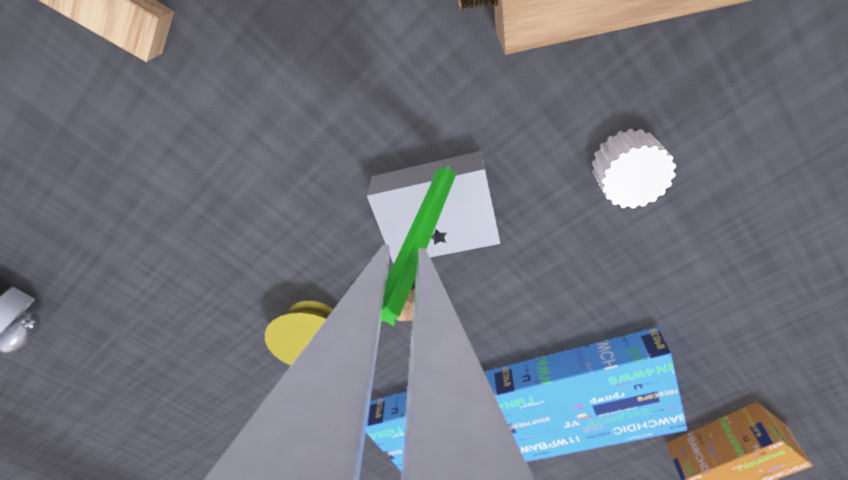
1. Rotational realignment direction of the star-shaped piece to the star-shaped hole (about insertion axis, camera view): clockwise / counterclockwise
counterclockwise

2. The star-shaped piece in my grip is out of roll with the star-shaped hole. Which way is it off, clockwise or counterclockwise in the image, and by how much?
Clockwise, by 21°.

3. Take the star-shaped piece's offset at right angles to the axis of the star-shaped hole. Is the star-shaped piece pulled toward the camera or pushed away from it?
pulled

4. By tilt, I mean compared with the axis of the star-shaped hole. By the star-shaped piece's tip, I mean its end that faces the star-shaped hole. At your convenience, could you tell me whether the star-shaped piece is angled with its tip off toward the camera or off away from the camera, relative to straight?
Toward

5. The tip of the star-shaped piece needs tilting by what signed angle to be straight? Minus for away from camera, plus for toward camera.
-3°

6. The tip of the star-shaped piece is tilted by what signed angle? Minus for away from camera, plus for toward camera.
+3°

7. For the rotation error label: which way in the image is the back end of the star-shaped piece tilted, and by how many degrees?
Left, 13°

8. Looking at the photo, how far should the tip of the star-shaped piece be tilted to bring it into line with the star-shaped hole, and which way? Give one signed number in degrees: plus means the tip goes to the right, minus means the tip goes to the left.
-13°

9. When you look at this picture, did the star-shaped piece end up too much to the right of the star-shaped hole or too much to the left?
right
